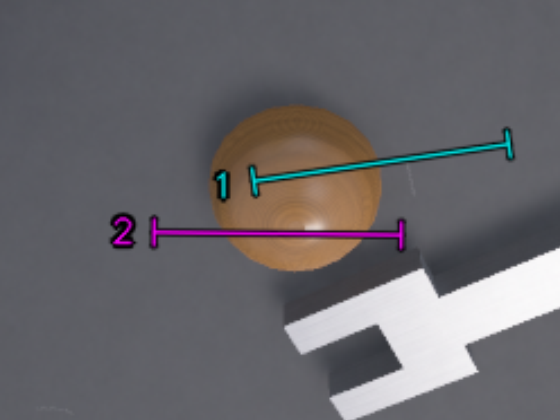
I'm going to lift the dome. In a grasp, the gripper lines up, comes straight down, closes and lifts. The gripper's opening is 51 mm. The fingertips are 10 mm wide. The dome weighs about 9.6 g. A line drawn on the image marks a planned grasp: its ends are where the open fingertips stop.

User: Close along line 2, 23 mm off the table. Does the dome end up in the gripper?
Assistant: No.
